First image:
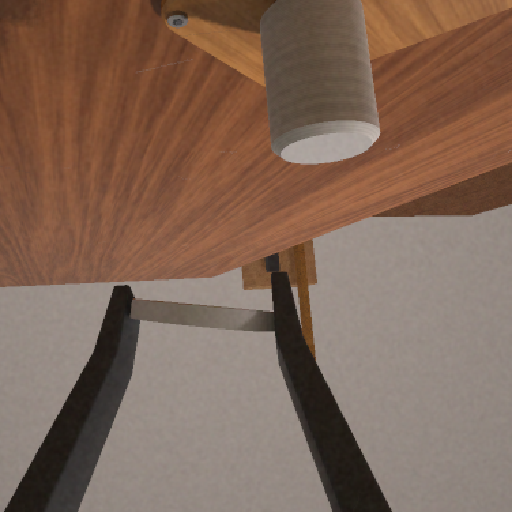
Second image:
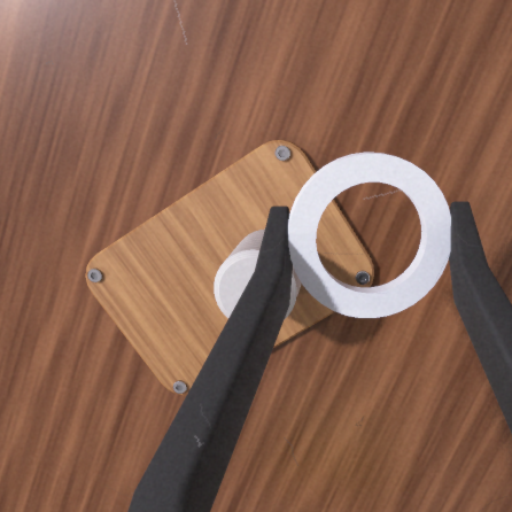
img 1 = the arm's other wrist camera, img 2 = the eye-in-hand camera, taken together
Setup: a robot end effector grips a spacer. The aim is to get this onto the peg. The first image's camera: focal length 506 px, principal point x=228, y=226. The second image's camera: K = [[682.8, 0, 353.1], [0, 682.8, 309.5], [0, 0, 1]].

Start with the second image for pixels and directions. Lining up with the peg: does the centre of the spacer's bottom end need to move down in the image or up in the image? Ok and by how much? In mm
Down, 22.9 mm

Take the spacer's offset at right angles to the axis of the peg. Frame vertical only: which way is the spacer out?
Toward the top

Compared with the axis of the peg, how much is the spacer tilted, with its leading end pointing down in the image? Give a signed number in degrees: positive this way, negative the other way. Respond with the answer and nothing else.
0.8

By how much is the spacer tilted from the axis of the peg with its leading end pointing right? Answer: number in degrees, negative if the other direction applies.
-9.8
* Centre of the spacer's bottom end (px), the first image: x=204, y=305
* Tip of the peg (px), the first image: x=325, y=149
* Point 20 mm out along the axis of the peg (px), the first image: x=336, y=239
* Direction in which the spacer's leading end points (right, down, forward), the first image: [0.09, -0.98, 0.16]
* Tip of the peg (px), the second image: x=254, y=292
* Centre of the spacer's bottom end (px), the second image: x=368, y=234
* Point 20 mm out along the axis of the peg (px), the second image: x=241, y=314
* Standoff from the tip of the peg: 30.7 mm
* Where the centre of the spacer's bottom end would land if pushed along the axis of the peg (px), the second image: x=368, y=211
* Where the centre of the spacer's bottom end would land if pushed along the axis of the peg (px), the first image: x=197, y=189

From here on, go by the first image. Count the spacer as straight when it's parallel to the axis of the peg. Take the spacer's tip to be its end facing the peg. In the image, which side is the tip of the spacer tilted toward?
Right

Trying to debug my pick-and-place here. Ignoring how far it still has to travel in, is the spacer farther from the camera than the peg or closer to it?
Farther

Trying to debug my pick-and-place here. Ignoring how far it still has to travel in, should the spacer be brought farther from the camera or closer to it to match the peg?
Closer
